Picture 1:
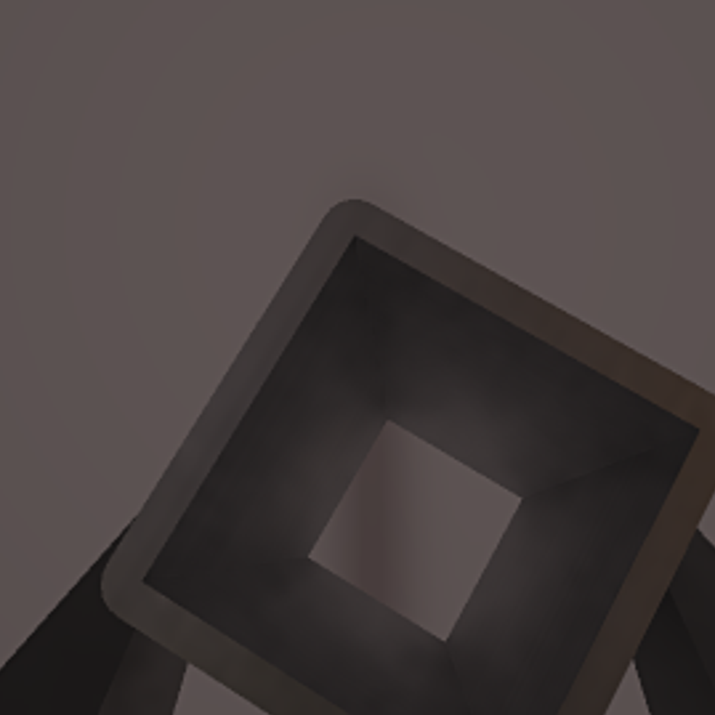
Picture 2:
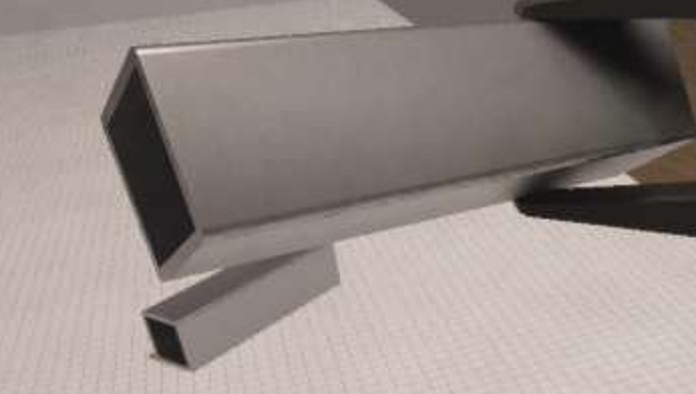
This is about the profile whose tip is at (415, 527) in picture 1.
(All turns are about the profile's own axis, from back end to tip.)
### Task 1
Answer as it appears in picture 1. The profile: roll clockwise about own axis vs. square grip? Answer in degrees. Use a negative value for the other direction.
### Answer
+31
